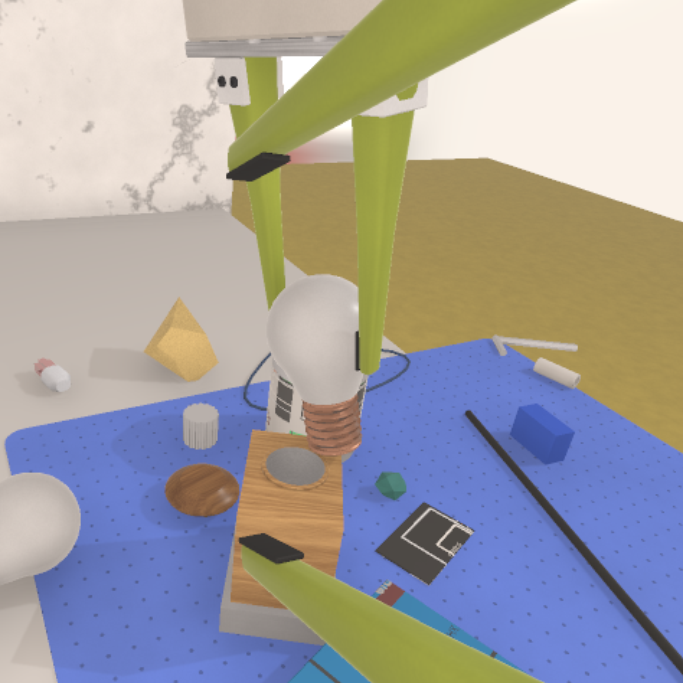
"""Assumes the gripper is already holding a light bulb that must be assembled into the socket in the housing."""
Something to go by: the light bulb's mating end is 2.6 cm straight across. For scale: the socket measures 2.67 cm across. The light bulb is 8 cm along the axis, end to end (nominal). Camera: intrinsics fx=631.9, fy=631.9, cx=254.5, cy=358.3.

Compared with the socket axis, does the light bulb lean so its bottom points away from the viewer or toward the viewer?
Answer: toward

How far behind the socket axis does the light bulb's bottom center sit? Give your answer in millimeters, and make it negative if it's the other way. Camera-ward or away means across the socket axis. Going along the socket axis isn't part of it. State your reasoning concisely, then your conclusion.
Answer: Bottom at (335, 443), socket at (295, 465)
Gap along the axis ≈ 3.9 mm
Pushed straight in, it lands at (333, 449)
Its miss has a component of 21.7 px away from the viewer
Scale that way ≈ 1.35 px/mm
Offset = 21.7 / 1.35 = 16.1 mm
Answer: 16.1

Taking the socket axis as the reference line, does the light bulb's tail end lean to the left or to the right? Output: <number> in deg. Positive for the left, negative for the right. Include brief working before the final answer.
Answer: Bottom at (335, 443)
50 mm back along its center line: (322, 342)
If it were straight, that would be at (350, 348)
The difference has a component of 28.3 px to the left
At about 2.34 px/mm, that's 28.3 / 2.34 = 12.1 mm
Its tail end leans asin(12.1 / 50) = 14° that way, so its bottom points to the right
Answer: 14

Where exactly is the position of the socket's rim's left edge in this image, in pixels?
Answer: (266, 460)

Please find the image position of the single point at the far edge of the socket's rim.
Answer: (298, 447)

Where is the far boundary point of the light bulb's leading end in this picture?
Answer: (336, 431)

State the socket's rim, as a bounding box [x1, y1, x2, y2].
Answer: [265, 447, 324, 485]

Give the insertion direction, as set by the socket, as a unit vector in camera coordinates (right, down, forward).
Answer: [-0.07, 0.87, 0.49]
